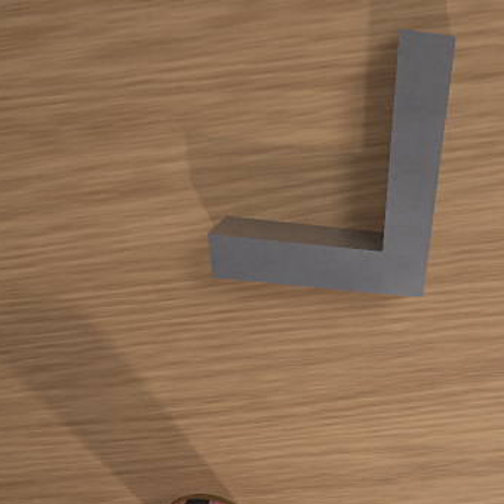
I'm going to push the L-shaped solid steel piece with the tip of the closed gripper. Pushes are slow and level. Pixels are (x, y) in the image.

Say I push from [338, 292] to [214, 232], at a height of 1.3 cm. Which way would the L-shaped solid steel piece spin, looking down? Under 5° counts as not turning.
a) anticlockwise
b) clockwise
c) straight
b
